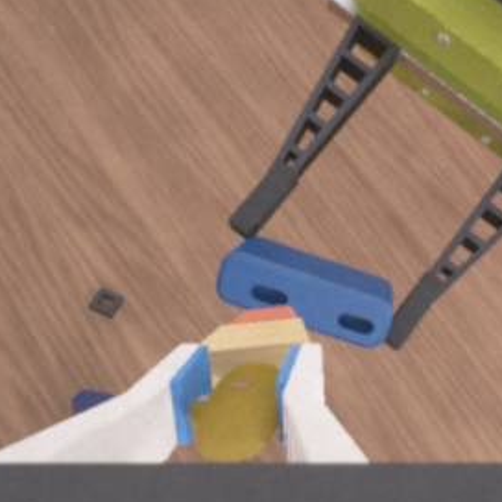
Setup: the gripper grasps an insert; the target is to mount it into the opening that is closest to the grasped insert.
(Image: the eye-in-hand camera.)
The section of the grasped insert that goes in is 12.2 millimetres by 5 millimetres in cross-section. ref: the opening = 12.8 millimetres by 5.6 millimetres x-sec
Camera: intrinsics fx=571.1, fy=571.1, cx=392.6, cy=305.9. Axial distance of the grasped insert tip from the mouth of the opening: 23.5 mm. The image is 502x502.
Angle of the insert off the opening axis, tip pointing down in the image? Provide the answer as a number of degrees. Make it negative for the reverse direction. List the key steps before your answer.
Tip at (272, 313)
50 mm back along its center line: (248, 393)
If it were straight, that would be at (221, 391)
The difference has a component of 2.4 px down in the image
At about 4.31 px/mm, that's 2.4 / 4.31 = 0.6 mm
Its tail end leans asin(0.6 / 50) = 1° that way, so its tip points up in the image
Final answer: -1

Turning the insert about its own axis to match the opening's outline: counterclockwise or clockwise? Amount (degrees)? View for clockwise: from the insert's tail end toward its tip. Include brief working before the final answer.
Across its tip, its midline runs from (252, 315) to (291, 311)
Matched to the opening, that would run from (252, 307) to (290, 318)
So it's rolled about 23° counterclockwise
Final answer: Clockwise, 23°

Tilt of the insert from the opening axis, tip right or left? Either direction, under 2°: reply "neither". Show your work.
Tip at (272, 313)
50 mm back along its center line: (248, 393)
If it were straight, that would be at (221, 391)
The difference has a component of 25.6 px right
At about 4.75 px/mm, that's 25.6 / 4.75 = 5.4 mm
Its tail end leans asin(5.4 / 50) = 6° that way, so its tip points left
Final answer: Left

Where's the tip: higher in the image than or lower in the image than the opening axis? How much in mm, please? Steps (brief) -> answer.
Tip at (272, 313), opening at (269, 295)
Gap along the axis ≈ 23.5 mm
Pushed straight in, it lands at (286, 289)
Its miss has a component of 5.9 px up in the image
Scale that way ≈ 2.88 px/mm
Offset = 5.9 / 2.88 = 2.0 mm
Final answer: Higher, 2.0 mm

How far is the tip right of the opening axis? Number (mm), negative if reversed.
6.0

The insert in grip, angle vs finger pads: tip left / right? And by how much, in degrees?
Left, 6°

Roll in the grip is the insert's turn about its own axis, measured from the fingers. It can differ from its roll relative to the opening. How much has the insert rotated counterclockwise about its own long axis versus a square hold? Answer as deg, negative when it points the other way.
4
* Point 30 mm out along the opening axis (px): (246, 327)
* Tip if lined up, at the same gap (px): (251, 319)
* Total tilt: 6°
